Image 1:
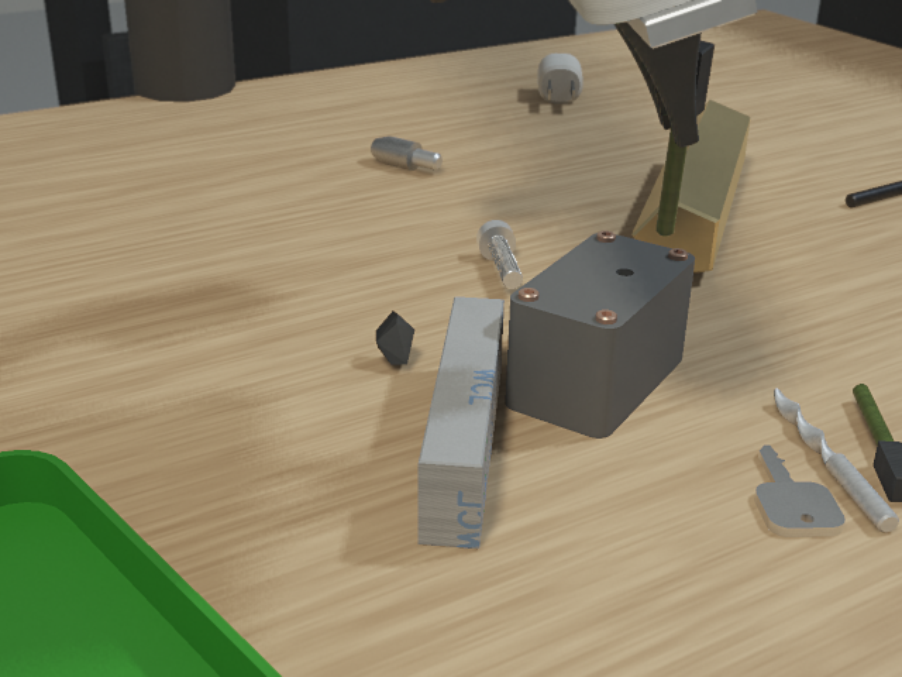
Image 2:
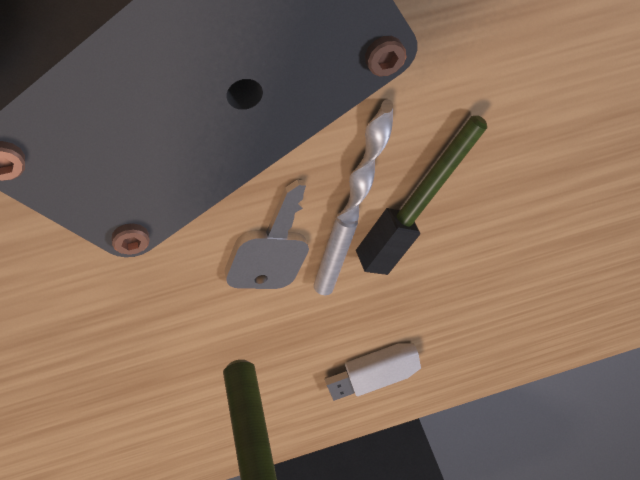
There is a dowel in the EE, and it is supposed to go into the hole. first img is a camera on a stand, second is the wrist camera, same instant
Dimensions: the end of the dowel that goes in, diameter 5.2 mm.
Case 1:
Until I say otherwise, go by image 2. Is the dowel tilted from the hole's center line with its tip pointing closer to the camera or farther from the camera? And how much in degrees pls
6 degrees closer

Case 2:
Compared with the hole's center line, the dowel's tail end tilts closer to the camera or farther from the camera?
Farther

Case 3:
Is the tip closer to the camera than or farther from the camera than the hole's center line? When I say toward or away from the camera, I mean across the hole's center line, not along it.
Farther

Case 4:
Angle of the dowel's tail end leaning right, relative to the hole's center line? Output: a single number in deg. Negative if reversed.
-3

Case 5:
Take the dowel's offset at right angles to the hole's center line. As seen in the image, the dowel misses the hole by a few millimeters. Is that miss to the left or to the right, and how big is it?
To the left, 12.4 mm
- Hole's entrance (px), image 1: [624, 272]
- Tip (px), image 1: [664, 233]
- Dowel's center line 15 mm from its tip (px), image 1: [671, 186]
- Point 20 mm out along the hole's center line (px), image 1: [630, 214]
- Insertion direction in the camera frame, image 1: [-0.02, 0.88, 0.48]
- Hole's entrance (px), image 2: [244, 94]
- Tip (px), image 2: [237, 364]
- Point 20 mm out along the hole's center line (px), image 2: [274, 180]
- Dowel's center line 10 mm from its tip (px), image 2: [248, 422]
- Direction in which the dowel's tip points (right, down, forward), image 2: [-0.23, -0.80, 0.55]
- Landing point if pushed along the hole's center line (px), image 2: [209, 240]
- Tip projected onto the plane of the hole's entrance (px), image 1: [654, 319]
